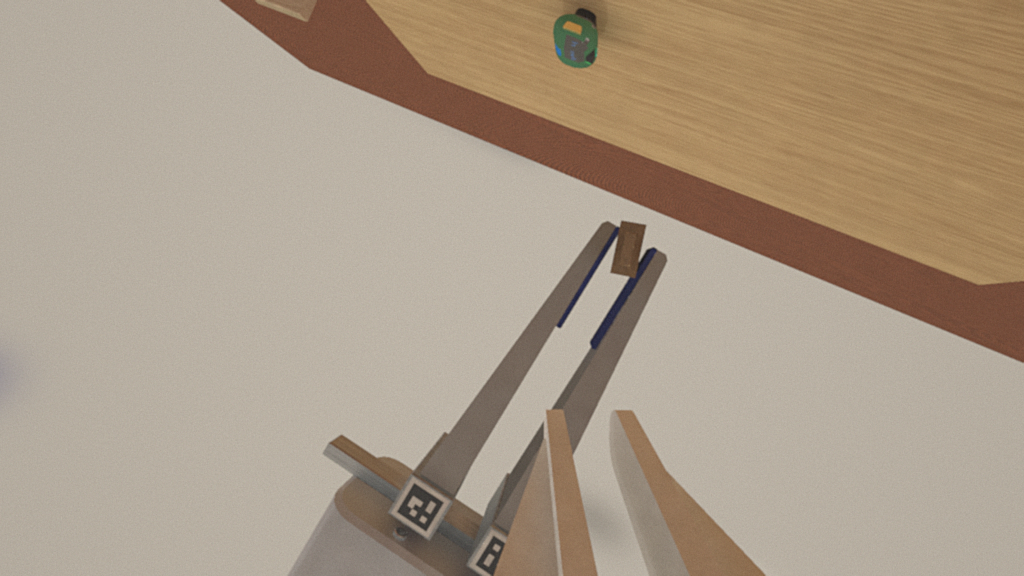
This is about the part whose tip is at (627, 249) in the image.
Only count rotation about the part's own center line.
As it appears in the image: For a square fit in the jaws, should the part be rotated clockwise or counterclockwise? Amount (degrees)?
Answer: Clockwise, 20°
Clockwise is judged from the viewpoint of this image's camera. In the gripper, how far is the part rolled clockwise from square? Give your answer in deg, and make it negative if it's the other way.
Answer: -20
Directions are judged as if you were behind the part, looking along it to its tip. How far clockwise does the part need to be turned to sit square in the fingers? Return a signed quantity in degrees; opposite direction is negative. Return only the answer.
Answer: -20
